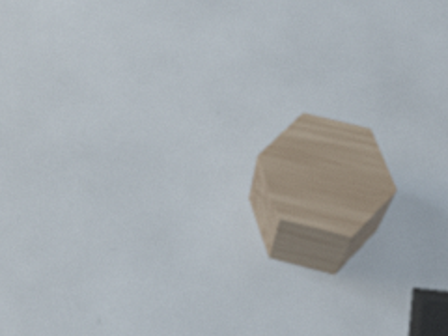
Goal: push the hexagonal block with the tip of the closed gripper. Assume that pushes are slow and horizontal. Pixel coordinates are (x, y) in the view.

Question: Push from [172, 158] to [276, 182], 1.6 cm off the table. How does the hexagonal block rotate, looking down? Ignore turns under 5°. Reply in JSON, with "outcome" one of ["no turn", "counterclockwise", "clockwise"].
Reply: {"outcome": "no turn"}
